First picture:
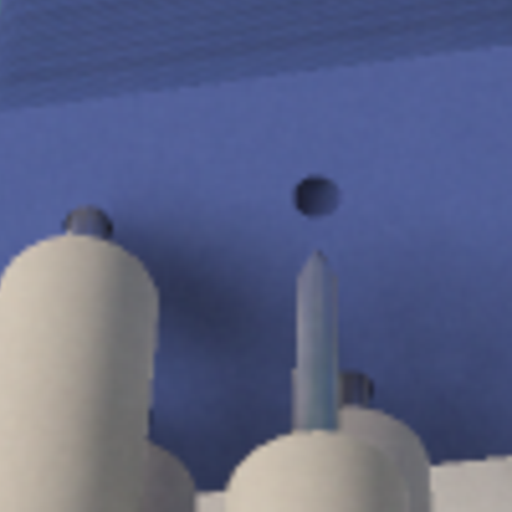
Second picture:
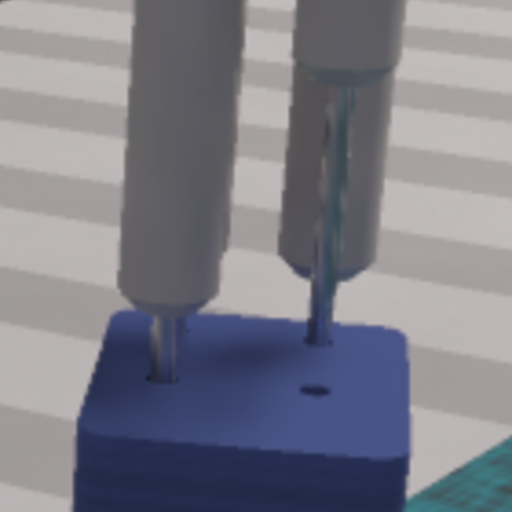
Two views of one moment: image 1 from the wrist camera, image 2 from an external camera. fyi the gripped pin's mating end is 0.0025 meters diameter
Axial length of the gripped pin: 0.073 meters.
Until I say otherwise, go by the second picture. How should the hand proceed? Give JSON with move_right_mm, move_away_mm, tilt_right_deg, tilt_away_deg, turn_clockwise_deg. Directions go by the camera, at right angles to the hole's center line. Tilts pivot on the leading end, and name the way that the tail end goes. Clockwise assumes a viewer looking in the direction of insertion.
{"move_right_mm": 0.1, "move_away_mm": 0.0, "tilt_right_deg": 0, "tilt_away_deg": 0, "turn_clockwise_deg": 0}
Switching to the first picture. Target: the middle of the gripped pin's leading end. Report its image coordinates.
[317, 250]
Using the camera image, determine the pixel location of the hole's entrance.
[317, 197]
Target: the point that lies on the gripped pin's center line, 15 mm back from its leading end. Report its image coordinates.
[317, 389]
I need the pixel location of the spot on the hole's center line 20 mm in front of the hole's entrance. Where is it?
[318, 374]
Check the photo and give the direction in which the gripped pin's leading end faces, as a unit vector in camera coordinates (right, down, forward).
[0.00, -0.43, 0.90]
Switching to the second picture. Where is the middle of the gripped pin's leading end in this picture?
[320, 328]
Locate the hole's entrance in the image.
[314, 390]
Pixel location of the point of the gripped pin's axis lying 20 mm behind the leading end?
[339, 123]
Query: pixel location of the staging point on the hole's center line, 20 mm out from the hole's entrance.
[334, 190]
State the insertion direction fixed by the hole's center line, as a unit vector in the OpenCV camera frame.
[-0.01, 0.92, 0.40]
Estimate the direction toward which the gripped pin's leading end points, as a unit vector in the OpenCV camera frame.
[-0.01, 0.92, 0.39]
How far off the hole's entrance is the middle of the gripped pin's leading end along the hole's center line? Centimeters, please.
0.64 cm
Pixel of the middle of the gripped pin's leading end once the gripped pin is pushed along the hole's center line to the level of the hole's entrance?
[314, 390]
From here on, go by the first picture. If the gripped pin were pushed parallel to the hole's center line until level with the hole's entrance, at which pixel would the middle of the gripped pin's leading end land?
[317, 198]
